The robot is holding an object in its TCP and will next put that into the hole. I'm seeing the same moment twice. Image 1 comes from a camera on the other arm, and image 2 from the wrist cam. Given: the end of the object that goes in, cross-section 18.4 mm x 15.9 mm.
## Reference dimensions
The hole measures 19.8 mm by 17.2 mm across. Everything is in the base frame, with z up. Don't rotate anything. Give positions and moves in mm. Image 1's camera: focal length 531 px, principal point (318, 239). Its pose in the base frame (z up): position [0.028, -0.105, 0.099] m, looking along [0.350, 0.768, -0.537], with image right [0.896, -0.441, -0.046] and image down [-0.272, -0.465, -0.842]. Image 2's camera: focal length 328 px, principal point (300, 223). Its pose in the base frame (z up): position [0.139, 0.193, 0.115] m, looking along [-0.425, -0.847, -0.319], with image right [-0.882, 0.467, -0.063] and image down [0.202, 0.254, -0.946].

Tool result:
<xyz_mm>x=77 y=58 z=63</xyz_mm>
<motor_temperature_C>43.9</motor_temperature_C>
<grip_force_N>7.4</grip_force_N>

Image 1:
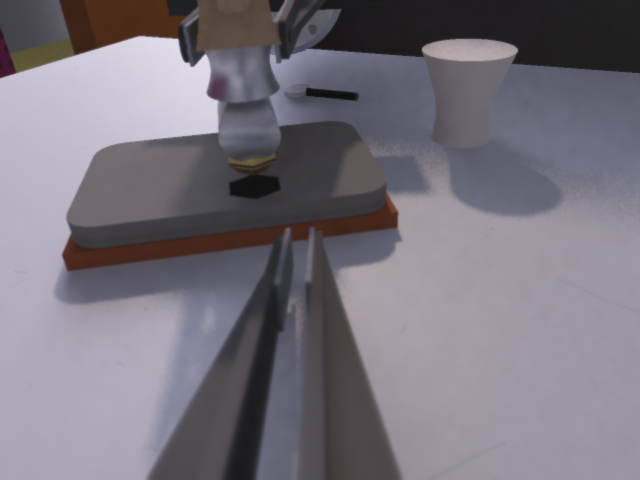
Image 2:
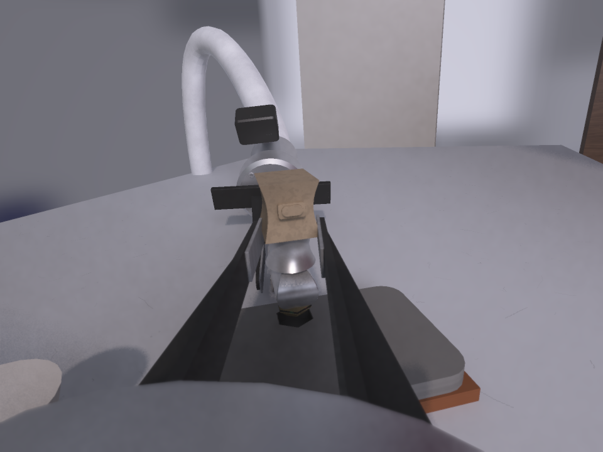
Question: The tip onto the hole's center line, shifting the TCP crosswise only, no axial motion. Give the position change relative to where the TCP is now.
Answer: x=-1 y=-3 z=0
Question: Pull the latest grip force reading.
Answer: 7.4 N
